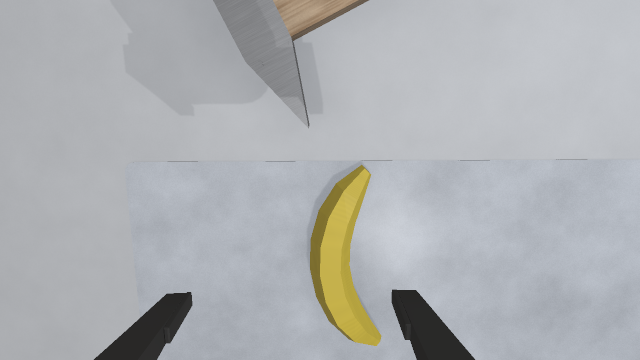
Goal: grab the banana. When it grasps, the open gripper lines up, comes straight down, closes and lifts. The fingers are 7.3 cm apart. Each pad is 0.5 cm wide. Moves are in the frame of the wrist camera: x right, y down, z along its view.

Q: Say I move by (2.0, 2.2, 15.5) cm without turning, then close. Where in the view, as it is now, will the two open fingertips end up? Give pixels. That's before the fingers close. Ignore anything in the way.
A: (284, 267) and (382, 266)

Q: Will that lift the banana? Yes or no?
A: Yes
